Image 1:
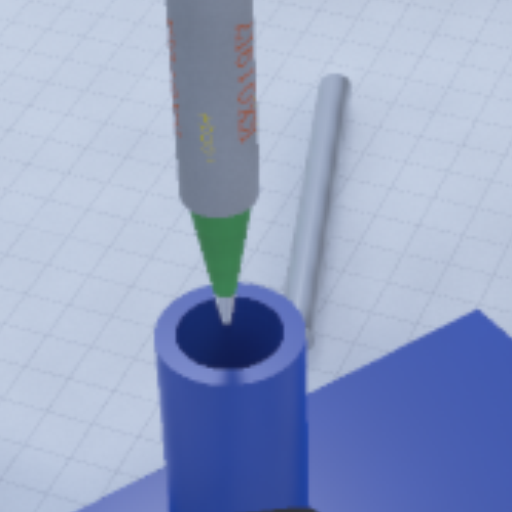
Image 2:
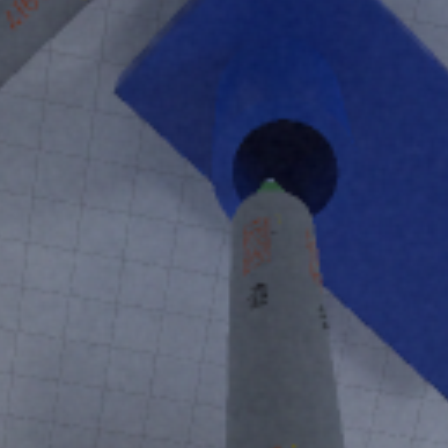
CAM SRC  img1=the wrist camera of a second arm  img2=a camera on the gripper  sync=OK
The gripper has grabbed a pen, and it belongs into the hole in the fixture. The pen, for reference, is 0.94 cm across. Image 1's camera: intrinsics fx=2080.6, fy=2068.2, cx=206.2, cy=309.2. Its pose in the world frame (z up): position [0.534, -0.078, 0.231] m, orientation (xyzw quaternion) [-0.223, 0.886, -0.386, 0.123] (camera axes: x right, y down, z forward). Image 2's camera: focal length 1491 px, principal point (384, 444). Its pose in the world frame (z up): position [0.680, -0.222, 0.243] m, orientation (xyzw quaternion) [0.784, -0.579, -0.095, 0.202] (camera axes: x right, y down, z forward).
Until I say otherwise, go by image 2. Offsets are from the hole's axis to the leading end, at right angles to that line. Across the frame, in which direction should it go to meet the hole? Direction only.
right
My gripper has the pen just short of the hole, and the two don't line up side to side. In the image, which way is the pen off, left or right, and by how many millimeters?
Left, 2.0 mm
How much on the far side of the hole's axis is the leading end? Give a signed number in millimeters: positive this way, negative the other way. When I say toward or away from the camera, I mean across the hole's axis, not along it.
0.0
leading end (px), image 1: (226, 321)
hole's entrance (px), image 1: (229, 332)
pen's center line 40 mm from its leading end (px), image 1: (212, 55)
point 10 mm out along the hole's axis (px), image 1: (226, 272)
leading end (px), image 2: (270, 181)
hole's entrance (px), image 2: (285, 172)
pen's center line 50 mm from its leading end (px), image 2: (277, 322)
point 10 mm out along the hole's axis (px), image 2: (287, 194)
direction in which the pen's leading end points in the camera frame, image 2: [-0.08, -0.43, 0.90]
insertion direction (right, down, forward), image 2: [-0.08, -0.43, 0.90]
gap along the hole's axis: 3.7 mm
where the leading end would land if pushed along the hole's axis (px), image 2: (269, 173)
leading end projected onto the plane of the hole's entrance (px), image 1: (227, 343)
